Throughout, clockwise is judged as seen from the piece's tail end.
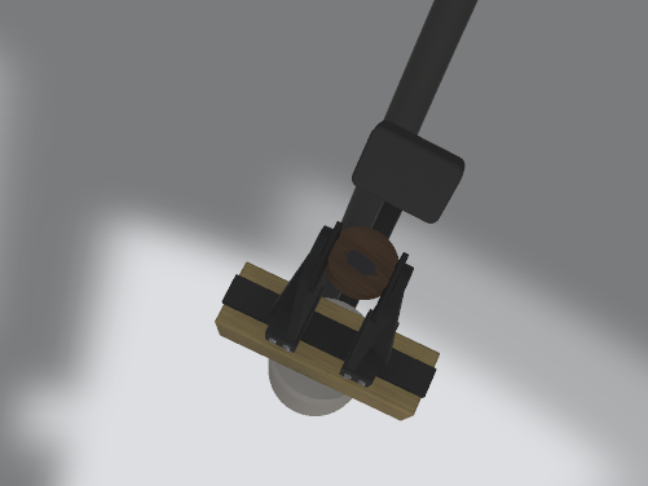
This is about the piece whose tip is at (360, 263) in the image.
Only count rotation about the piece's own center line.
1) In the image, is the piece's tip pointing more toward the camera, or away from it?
Toward
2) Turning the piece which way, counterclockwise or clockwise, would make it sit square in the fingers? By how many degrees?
Clockwise, 11 degrees
